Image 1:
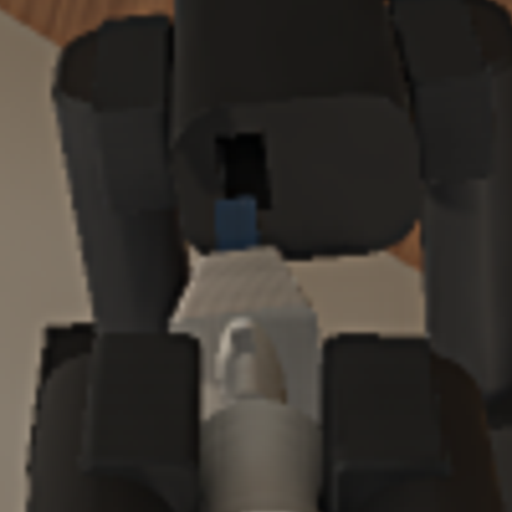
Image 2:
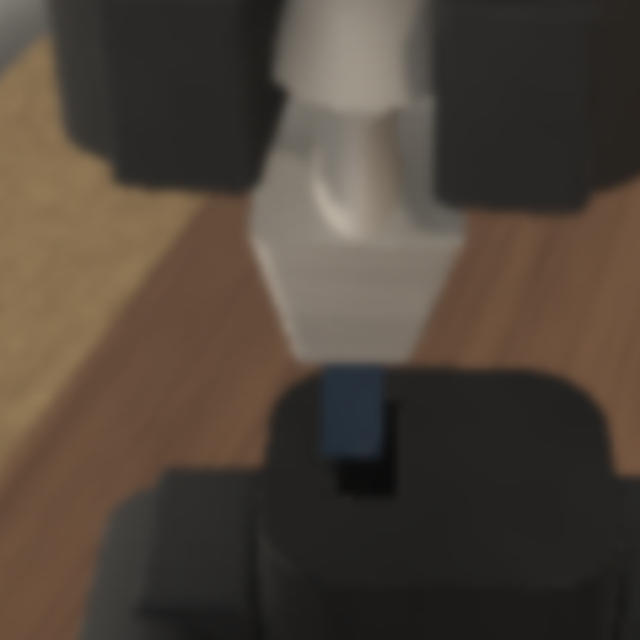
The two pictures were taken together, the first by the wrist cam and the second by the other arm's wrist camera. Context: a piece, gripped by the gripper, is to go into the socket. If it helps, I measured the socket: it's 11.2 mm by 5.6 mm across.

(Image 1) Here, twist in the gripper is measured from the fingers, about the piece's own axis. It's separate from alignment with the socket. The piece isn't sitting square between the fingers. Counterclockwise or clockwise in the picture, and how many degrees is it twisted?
Counterclockwise, 8°
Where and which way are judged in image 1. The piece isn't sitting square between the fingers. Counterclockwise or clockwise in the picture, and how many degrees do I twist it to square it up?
Clockwise, 8°
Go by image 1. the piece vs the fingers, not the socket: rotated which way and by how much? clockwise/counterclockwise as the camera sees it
counterclockwise, 8°
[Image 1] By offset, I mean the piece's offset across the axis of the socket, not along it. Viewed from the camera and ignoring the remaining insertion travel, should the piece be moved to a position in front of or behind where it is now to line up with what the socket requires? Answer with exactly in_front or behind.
in_front
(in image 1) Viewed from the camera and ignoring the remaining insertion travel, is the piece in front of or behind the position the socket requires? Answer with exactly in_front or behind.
behind
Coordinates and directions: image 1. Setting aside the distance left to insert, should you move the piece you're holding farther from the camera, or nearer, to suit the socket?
Nearer
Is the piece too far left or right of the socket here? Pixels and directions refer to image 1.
left
